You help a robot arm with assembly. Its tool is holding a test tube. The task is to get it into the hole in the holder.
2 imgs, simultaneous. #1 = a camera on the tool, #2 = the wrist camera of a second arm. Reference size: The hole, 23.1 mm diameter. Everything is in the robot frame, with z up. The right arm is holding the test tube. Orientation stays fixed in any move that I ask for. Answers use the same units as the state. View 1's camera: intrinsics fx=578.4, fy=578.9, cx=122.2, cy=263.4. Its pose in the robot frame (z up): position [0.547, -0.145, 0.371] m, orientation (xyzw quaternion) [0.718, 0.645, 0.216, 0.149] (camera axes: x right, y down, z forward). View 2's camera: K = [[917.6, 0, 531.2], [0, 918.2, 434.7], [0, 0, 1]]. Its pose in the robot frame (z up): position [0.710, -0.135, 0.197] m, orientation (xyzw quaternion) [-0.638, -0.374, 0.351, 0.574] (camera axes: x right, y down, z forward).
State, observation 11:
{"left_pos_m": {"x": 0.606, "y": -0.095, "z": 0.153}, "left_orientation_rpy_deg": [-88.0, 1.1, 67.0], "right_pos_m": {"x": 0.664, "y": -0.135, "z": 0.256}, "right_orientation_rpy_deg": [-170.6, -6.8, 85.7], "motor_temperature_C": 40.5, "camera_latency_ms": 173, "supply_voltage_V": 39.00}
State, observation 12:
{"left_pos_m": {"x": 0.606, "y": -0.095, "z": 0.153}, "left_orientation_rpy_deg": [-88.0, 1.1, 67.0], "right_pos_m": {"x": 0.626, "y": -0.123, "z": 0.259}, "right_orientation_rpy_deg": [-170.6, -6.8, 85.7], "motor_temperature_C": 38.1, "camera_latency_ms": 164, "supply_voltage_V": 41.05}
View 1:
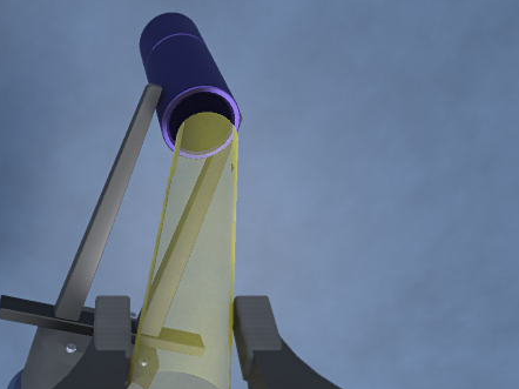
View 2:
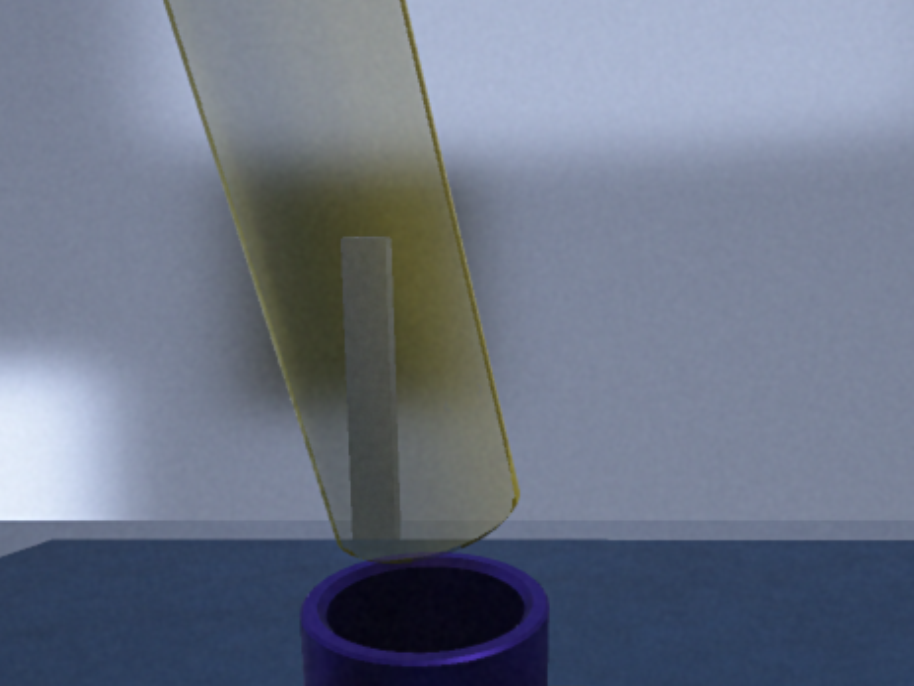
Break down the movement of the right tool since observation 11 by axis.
{"x": -0.038, "y": 0.012, "z": 0.003}
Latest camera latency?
164 ms
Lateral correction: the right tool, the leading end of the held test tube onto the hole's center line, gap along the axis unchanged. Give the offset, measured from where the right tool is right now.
{"x": -0.001, "y": 0.000, "z": 0.000}
